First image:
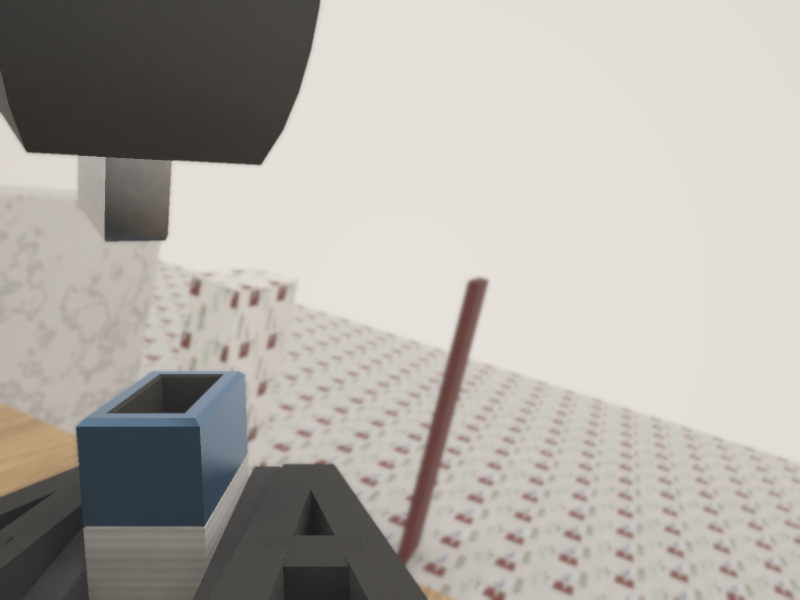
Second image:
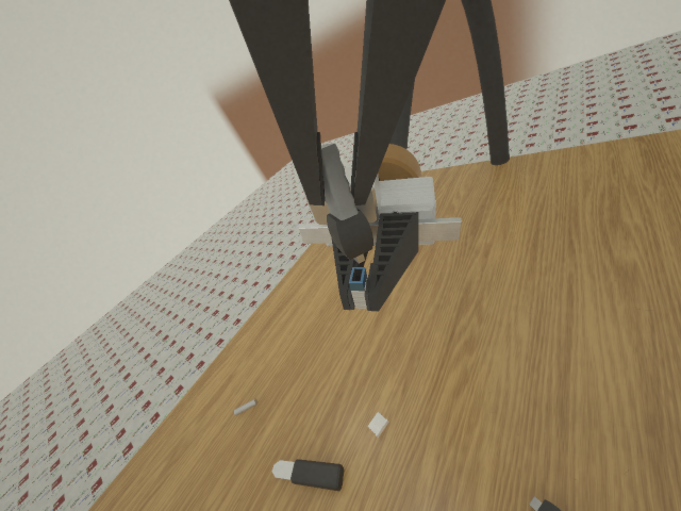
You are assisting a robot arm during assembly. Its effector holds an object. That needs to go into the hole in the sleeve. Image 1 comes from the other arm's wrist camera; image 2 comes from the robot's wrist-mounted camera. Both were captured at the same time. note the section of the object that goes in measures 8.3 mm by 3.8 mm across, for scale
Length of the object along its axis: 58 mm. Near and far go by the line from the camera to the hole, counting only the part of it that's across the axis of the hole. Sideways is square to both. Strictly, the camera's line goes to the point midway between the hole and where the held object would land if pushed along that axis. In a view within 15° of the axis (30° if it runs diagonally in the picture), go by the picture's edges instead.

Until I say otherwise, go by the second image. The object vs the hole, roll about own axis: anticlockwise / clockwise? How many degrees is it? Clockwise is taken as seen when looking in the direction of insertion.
Anticlockwise, 36°
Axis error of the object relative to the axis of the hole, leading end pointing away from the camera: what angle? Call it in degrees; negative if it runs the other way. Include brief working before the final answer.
If it were straight, the object would be seen about 47° from end-on
It's seen about 62° from end-on
Its rear end leans 62 - 47 = 15° further from the camera, so its leading end points nearer to the camera
So: -15
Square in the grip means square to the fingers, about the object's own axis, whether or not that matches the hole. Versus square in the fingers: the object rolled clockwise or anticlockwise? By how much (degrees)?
Anticlockwise, 19°
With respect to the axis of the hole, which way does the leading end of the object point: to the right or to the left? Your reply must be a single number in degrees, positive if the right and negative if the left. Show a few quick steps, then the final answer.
Leading end at (358, 259)
50 mm back along its center line: (327, 166)
If it were straight, that would be at (340, 170)
The difference has a component of 11.9 px to the left
At about 2.35 px/mm, that's 11.9 / 2.35 = 5.1 mm
Its rear end leans asin(5.1 / 50) = 6° that way, so its leading end points to the right
So: 6
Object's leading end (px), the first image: (120, 223)
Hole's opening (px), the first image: (171, 391)
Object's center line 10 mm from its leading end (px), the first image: (124, 68)
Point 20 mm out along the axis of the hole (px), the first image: (154, 97)
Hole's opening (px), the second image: (357, 274)
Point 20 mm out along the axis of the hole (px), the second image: (351, 248)
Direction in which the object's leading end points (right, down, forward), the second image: [0.32, 0.84, 0.44]
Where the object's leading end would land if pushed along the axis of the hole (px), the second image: (362, 274)
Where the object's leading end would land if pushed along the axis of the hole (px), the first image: (131, 391)
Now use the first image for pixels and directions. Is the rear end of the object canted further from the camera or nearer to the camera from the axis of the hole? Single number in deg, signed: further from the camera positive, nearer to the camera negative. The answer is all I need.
-15
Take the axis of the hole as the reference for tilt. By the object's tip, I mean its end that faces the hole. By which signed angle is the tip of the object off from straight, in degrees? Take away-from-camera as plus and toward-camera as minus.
+15°
